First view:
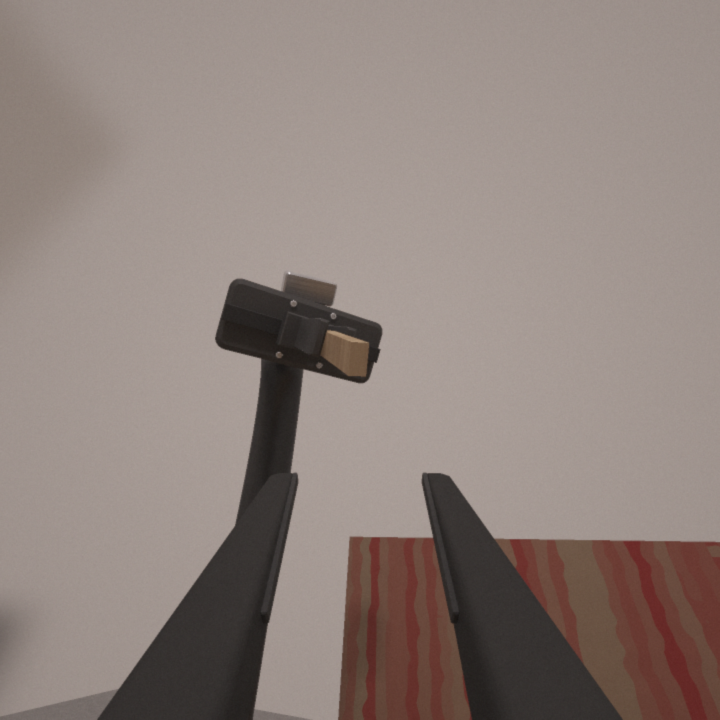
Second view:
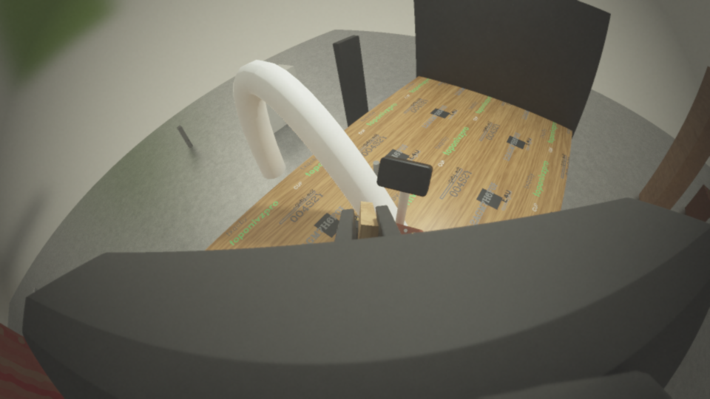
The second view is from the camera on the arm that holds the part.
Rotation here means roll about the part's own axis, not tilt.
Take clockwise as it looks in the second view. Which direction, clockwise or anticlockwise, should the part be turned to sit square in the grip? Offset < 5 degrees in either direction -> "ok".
Anticlockwise
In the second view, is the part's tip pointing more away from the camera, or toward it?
Away
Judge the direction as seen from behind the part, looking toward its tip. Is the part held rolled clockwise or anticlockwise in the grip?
Clockwise
